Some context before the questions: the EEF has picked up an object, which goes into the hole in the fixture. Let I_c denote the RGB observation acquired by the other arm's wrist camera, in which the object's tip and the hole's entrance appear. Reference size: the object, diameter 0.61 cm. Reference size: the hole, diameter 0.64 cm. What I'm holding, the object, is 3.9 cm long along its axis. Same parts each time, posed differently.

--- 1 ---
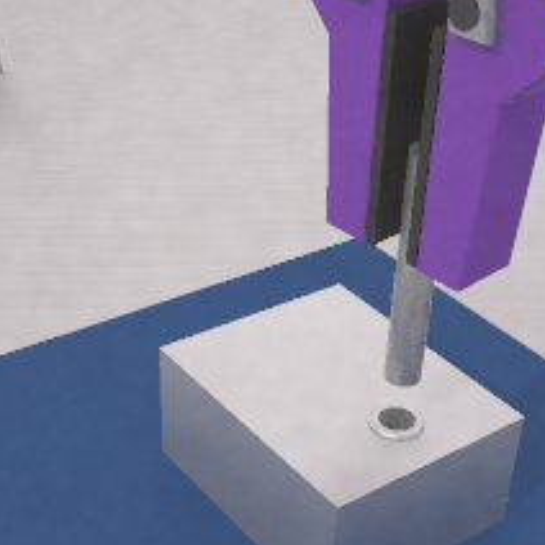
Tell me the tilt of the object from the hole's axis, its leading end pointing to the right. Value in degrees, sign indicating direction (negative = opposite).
0
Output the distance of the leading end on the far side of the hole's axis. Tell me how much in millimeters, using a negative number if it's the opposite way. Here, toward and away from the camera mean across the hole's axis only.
0.0
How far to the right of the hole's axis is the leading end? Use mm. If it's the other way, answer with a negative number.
0.0

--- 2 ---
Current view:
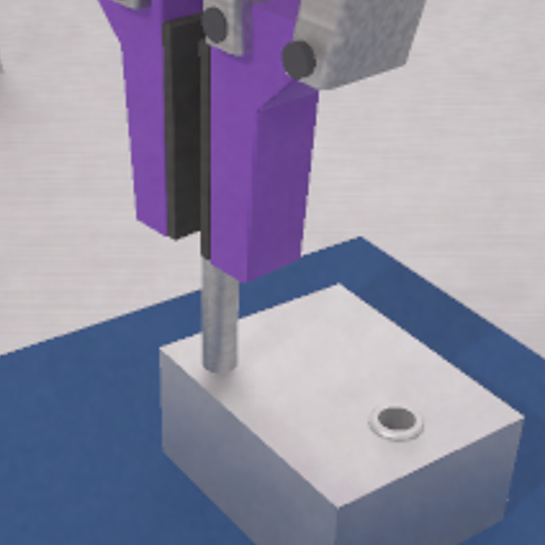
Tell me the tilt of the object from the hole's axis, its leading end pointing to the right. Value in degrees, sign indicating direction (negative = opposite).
0
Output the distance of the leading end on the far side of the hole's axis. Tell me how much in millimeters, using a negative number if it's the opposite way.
11.6
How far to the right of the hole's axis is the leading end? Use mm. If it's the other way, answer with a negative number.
-30.6

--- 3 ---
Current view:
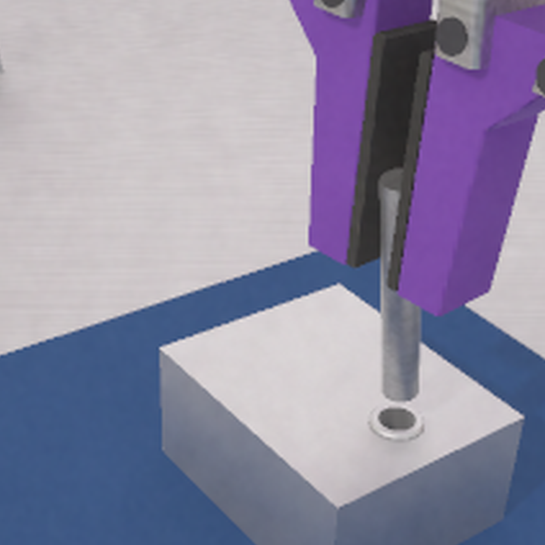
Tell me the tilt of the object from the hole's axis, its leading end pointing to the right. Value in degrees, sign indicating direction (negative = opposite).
5
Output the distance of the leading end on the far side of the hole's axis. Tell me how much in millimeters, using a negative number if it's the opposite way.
0.0
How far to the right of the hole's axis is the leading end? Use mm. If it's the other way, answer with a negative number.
0.0

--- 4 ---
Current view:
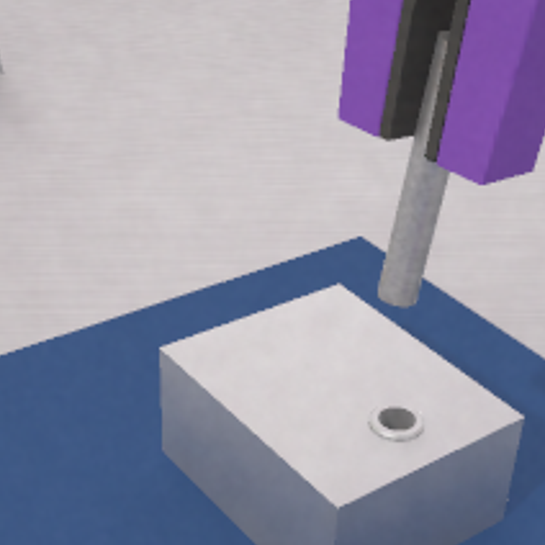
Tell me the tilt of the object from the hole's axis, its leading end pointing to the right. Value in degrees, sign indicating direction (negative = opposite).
-7
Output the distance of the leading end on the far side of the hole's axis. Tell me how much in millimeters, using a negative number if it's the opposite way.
-2.9
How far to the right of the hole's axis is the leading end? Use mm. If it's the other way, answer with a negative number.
-2.3

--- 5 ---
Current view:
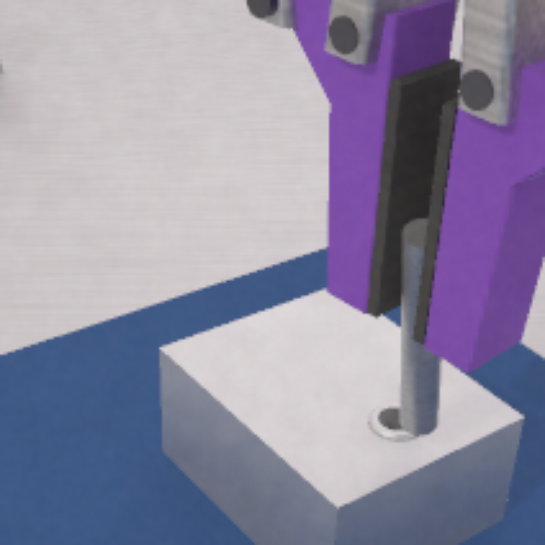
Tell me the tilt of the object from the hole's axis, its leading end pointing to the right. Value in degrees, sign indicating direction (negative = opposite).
4
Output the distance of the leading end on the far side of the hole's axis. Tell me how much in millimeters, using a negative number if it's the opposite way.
-7.0
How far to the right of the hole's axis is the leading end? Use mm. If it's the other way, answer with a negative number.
3.6

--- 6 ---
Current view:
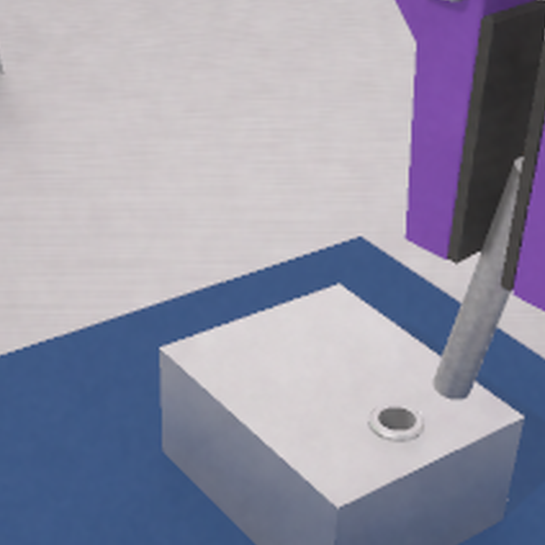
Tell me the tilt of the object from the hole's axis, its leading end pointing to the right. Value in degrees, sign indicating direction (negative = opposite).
-10
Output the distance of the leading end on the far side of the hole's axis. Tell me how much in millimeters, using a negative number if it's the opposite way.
-5.9
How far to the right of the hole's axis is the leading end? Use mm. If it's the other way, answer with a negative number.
7.9
